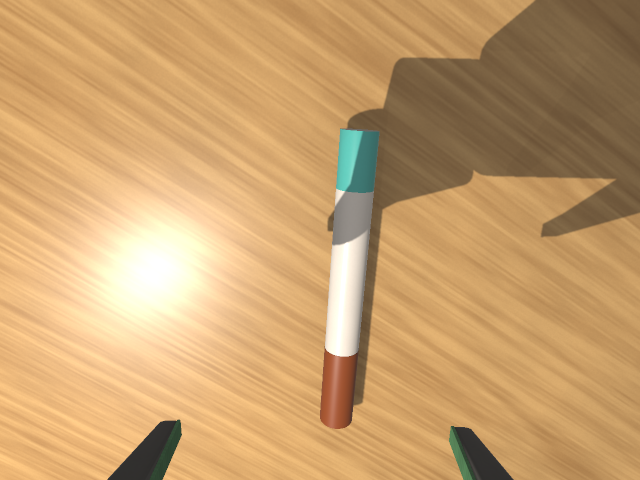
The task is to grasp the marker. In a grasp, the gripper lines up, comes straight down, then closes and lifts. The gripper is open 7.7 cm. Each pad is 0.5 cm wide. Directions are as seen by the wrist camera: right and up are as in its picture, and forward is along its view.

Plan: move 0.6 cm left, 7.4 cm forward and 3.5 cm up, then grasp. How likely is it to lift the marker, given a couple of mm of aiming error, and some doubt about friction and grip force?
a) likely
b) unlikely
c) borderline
a
